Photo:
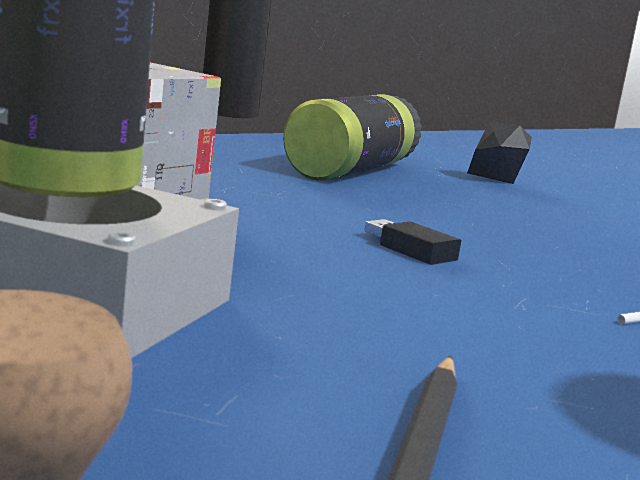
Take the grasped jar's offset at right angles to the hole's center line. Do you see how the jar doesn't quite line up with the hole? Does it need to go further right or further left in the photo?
It needs to go further right.
